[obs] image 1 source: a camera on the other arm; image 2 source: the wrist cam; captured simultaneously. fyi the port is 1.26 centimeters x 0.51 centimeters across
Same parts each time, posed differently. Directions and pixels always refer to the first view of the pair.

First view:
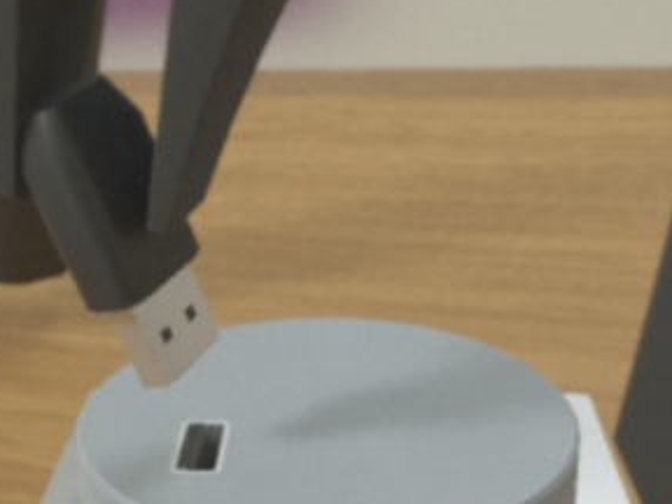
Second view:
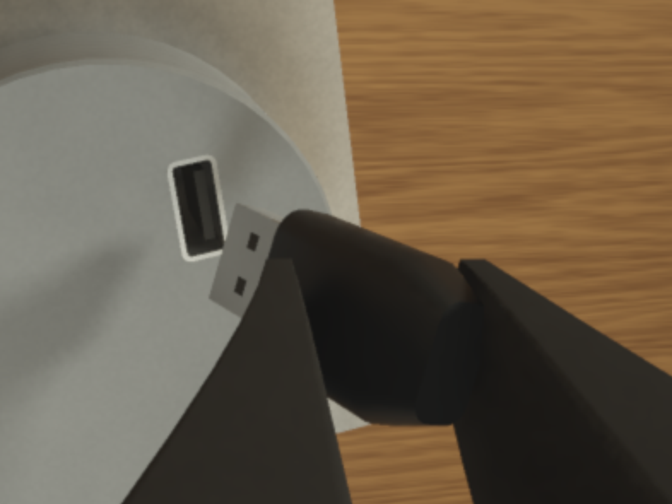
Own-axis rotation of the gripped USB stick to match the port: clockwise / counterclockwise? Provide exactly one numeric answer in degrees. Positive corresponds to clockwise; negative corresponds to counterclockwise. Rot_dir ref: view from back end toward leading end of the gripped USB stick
-29.5
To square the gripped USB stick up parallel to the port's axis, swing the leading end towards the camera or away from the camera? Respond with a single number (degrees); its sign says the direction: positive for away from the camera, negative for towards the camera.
1.3
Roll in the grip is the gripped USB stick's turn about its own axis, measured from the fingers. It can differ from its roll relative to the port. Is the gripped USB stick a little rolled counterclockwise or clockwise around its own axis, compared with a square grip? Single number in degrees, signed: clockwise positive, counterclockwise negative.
18.4
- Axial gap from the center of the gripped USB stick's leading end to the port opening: 11 mm

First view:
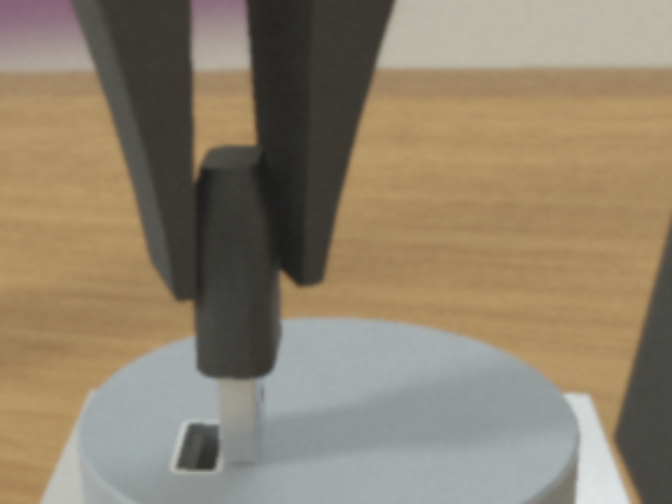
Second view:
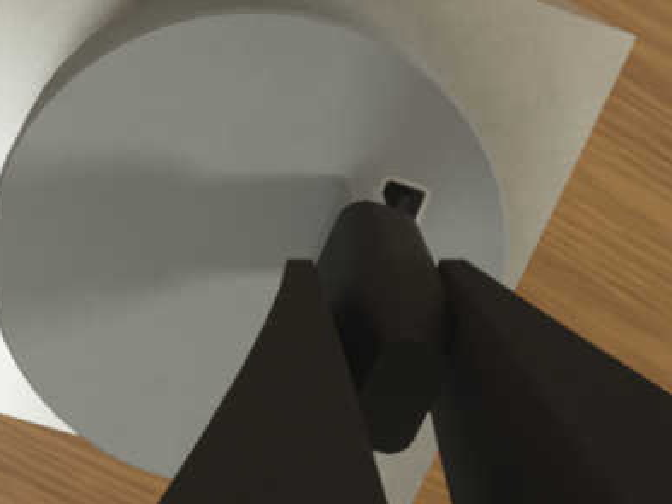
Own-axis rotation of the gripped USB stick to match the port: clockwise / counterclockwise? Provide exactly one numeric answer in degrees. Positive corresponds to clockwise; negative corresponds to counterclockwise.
-1.0
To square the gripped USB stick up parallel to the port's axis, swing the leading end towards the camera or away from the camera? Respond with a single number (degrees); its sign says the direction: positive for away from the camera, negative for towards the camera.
2.2
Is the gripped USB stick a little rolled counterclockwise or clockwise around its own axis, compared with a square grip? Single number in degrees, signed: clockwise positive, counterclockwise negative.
20.4
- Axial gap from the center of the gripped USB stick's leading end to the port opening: 0 mm
